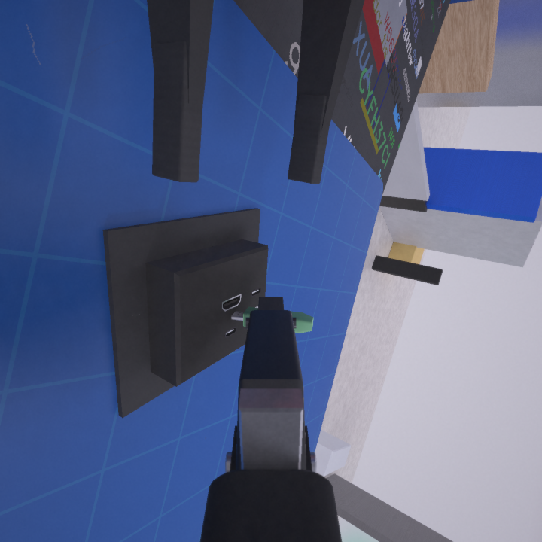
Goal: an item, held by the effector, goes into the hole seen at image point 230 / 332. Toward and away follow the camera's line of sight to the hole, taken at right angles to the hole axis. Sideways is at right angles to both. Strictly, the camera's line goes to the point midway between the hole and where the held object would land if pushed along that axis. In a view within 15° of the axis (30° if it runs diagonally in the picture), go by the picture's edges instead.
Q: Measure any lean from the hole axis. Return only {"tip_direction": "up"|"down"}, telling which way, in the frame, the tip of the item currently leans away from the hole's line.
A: {"tip_direction": "down"}
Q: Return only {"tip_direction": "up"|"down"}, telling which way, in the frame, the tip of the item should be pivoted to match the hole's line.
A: {"tip_direction": "up"}
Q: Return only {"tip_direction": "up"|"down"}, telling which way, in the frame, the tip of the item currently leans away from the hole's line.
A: {"tip_direction": "down"}
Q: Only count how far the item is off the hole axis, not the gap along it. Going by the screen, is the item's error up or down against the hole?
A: The error is up on the screen.
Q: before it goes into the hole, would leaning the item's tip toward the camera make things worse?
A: yes
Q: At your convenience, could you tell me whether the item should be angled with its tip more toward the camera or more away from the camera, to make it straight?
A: Away
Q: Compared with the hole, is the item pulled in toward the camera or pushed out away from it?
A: Pulled in
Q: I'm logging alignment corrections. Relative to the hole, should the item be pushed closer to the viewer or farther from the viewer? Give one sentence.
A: It should be pushed farther from the viewer.
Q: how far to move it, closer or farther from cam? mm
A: farther, 6.2 mm
